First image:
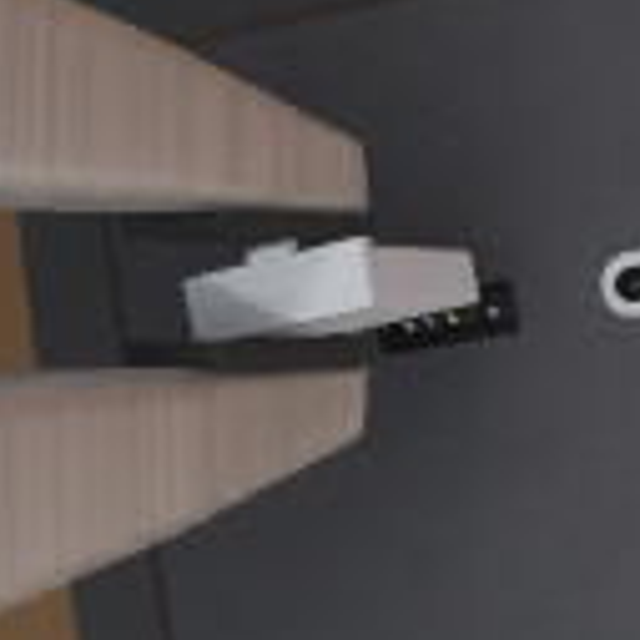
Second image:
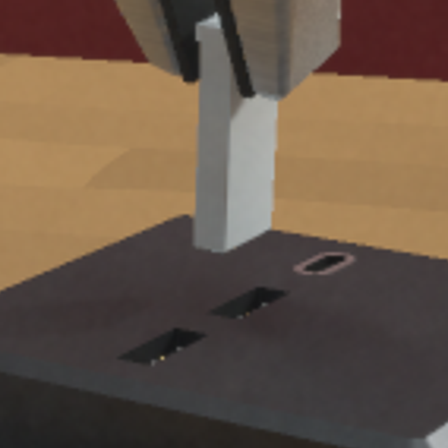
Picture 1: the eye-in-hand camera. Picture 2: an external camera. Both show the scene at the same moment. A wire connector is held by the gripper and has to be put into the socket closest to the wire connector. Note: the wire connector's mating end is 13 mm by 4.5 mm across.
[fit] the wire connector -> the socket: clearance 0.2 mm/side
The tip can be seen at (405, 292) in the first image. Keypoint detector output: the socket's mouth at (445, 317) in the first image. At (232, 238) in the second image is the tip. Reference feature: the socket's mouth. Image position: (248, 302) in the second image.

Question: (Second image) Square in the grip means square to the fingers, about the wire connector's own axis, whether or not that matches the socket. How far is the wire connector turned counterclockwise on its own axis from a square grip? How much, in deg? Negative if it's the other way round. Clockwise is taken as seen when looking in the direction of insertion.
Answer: 12
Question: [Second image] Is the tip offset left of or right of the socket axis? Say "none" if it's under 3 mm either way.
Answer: none
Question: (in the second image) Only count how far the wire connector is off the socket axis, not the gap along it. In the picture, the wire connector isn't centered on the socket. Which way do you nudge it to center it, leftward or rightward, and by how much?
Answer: Rightward, 2 mm
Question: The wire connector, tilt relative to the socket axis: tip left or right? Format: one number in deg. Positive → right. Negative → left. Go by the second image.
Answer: -2
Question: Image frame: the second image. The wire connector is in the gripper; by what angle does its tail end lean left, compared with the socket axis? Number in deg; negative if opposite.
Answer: -2
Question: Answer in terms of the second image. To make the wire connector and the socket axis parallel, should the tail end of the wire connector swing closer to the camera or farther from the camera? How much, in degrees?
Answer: 1 deg farther
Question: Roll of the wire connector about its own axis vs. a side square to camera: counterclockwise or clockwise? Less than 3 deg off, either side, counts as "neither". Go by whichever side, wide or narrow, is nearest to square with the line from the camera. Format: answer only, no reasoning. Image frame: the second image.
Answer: Clockwise
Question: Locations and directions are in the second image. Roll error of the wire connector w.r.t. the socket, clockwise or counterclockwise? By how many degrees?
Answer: 3 deg counterclockwise
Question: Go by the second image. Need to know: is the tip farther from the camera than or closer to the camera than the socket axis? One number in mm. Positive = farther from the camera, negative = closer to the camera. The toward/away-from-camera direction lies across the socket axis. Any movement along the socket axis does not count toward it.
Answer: 1
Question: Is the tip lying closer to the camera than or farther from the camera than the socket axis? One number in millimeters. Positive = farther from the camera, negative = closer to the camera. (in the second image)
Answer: 1
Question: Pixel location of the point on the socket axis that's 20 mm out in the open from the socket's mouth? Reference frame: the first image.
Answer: (365, 311)
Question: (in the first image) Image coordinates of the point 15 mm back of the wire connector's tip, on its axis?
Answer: (341, 292)
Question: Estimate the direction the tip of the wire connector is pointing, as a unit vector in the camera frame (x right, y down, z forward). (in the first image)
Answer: [0.15, 0.00, 0.99]
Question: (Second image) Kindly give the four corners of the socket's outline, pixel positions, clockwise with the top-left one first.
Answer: (204, 313), (258, 286), (291, 292), (238, 319)
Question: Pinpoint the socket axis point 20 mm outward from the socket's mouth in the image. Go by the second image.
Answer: (250, 147)
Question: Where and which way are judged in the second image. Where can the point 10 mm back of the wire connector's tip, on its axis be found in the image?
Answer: (236, 161)
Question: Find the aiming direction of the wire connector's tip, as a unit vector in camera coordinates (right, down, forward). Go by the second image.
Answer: [-0.05, 0.92, 0.38]
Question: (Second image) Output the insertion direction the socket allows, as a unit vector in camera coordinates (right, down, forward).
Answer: [-0.02, 0.93, 0.36]
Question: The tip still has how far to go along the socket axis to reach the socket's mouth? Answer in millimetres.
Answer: 8 mm
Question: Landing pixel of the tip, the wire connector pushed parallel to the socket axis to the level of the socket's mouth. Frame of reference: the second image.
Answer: (232, 301)
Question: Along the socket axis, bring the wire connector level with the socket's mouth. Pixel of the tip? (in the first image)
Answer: (436, 295)
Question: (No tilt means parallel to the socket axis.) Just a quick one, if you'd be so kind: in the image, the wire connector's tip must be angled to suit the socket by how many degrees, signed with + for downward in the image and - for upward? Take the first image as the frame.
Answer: +2°
